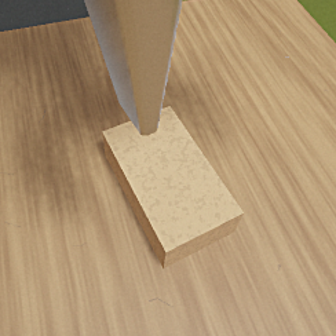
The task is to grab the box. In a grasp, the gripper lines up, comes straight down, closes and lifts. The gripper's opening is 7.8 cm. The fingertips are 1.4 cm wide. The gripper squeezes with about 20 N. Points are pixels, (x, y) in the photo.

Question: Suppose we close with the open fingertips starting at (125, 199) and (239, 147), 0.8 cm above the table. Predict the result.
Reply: It's held firmly, and lifts cleanly.
